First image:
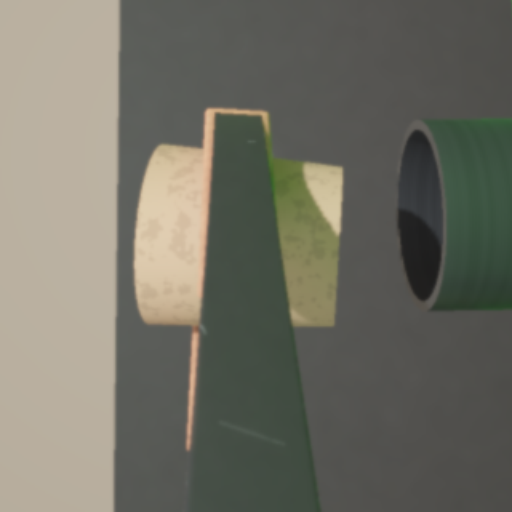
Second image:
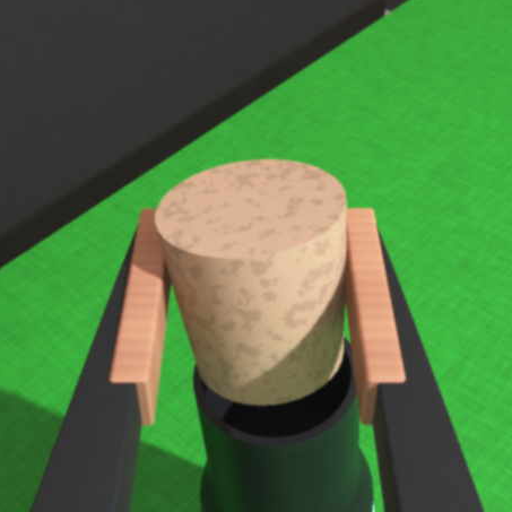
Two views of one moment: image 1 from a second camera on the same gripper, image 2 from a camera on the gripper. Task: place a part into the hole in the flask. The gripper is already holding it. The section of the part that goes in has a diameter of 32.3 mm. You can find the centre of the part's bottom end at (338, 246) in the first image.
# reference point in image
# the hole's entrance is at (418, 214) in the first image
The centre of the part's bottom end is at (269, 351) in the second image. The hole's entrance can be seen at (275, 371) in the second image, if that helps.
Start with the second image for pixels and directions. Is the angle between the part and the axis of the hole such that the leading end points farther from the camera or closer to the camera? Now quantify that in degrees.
Closer, 10°

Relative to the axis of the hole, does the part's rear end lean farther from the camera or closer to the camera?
Farther

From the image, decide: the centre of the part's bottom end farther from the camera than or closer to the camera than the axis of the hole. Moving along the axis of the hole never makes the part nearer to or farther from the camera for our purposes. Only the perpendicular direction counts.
Closer

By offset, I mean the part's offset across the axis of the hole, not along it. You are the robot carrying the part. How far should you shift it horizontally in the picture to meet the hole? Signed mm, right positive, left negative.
+1 mm

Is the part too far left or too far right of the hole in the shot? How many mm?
Left, 1 mm

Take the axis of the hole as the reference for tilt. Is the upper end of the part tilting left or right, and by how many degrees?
Left, 2 degrees

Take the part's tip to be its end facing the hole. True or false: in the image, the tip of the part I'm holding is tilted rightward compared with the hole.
True
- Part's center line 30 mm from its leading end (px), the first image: (180, 234)
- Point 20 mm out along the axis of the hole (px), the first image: (315, 216)
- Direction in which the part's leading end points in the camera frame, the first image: [0.99, 0.06, -0.14]
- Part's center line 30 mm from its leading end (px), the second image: (252, 223)
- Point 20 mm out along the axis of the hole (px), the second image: (270, 309)
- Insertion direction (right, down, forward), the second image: [0.07, 0.78, 0.62]
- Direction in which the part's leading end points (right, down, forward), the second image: [0.11, 0.87, 0.48]
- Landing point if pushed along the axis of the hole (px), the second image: (274, 402)
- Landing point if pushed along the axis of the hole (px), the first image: (426, 244)
